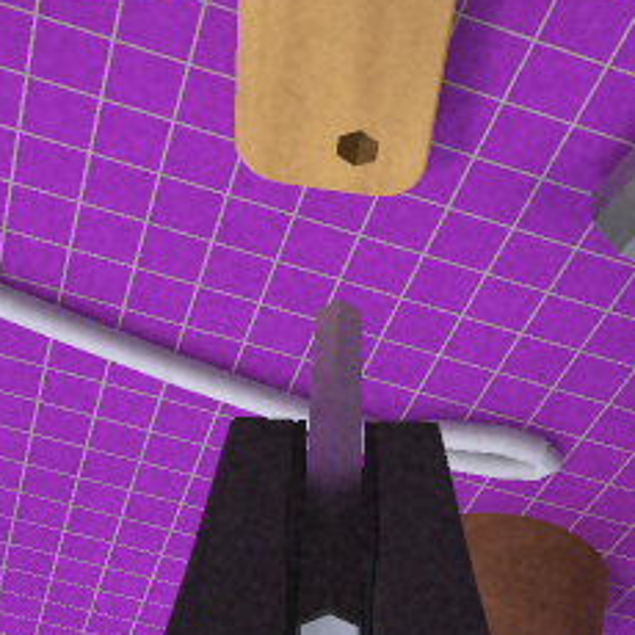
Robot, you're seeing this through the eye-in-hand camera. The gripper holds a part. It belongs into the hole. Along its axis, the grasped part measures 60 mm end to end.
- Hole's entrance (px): [357, 148]
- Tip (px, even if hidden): [338, 320]
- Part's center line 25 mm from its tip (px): [335, 425]
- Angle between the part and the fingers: 0.0°
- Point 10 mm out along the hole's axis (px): [351, 186]
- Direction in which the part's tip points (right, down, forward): [-0.02, -0.49, 0.87]
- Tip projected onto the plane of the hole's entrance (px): [364, 148]
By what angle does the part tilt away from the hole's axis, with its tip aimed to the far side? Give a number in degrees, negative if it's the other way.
15.2
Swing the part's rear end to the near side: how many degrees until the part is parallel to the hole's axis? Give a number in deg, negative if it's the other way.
-15.2
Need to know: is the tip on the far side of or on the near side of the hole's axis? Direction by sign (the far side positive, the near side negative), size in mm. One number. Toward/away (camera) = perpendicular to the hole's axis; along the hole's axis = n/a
0
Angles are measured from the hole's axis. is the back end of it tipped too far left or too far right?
right
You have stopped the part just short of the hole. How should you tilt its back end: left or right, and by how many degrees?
Left, 3.5°
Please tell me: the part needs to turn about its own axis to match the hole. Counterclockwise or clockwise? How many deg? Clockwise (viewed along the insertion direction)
4.4° clockwise
